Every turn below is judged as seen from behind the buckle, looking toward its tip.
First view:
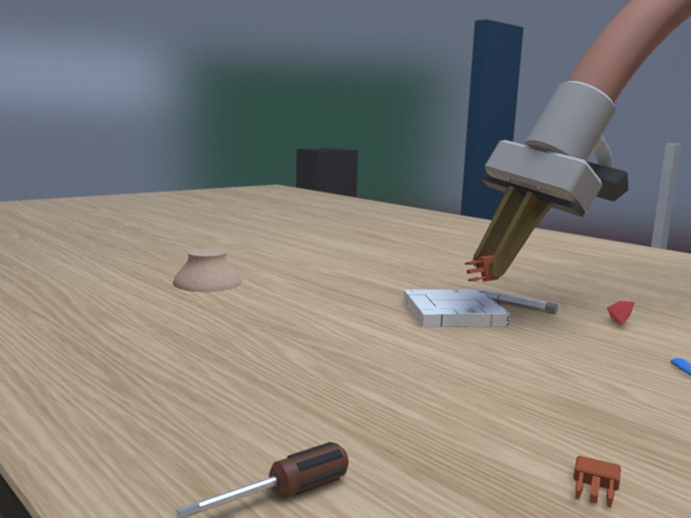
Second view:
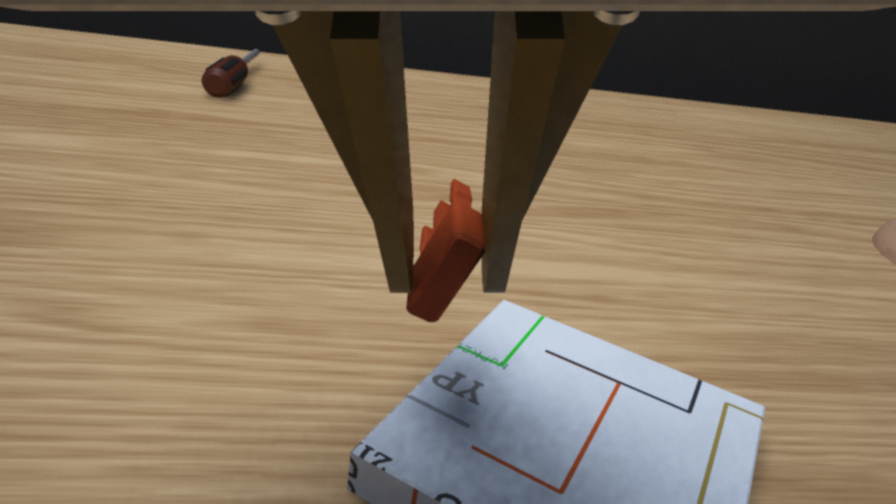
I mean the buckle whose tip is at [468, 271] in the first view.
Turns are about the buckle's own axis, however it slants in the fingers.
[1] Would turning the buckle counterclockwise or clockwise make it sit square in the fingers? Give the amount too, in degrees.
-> counterclockwise, 30 deg

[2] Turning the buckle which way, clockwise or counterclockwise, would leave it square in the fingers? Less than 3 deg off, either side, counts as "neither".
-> counterclockwise
